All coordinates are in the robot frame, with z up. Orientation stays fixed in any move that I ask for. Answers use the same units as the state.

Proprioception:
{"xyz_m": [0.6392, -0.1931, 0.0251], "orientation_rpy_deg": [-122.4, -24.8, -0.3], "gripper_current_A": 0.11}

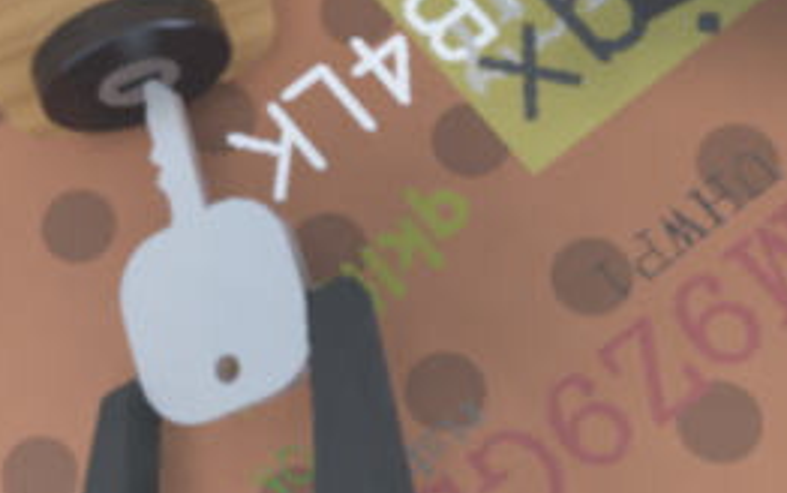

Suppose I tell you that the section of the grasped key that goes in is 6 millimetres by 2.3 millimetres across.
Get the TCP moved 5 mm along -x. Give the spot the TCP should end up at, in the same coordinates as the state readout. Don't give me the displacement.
[0.6342, -0.1931, 0.0251]
